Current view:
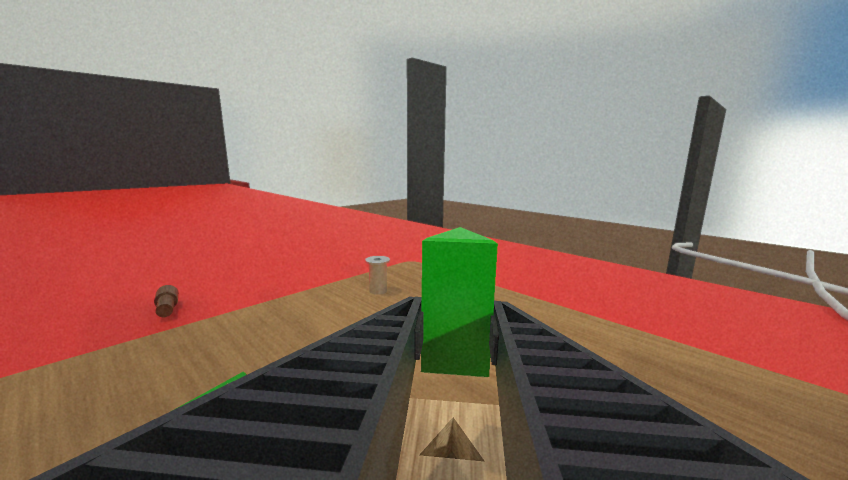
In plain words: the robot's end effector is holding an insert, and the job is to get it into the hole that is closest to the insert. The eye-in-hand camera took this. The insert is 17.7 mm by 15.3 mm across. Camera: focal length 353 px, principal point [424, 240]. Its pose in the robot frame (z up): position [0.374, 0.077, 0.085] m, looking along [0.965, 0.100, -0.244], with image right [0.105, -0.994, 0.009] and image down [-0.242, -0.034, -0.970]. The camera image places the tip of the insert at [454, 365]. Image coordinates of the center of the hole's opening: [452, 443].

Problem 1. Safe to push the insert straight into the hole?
Yes. It's lined up and straight, so guide it straight in.

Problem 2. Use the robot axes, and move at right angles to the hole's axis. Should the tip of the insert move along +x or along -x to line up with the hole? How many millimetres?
0 mm

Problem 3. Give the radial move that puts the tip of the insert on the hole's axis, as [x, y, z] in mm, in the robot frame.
[-0.1, 0.0, 0.0]

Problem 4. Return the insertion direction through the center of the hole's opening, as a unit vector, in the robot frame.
[0.00, 0.00, -1.00]

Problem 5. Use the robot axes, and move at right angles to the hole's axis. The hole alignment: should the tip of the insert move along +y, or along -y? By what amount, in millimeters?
0 mm

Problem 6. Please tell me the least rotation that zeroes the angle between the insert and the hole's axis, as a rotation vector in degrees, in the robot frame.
[0, 0, 0]
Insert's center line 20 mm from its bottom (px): [457, 297]
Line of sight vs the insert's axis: 57°
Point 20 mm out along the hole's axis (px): [454, 383]
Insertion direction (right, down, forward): [-0.01, 0.97, 0.24]
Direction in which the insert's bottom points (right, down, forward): [-0.01, 0.97, 0.24]
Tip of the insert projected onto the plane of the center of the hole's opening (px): [452, 443]
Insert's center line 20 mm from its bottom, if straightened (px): [457, 297]
